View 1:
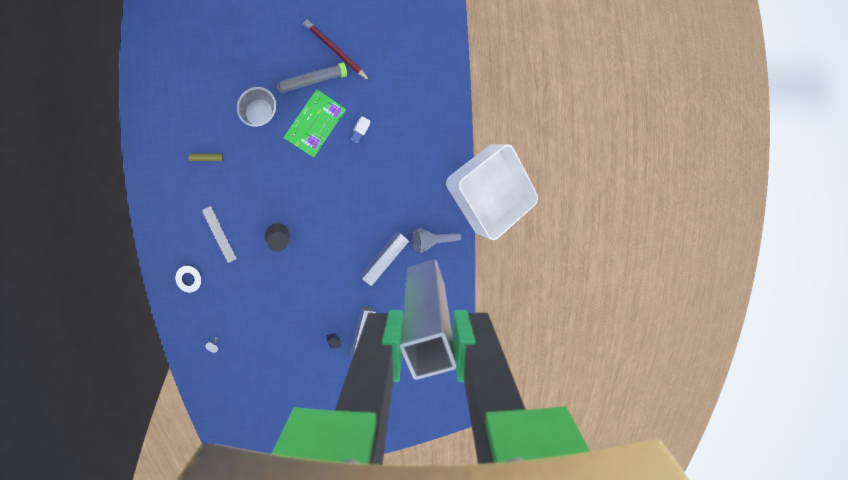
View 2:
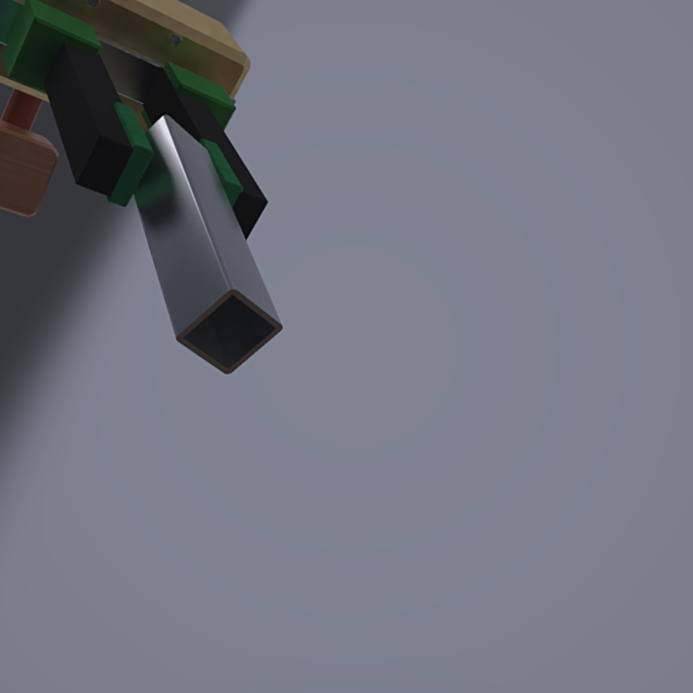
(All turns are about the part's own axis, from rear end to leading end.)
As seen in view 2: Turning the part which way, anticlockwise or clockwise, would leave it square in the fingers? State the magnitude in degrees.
Anticlockwise, 18.3 degrees

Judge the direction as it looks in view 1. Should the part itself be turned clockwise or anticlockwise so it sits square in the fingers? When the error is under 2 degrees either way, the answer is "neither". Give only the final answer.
Clockwise

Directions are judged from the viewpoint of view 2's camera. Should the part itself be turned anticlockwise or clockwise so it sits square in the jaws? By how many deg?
Anticlockwise, 18.3 degrees
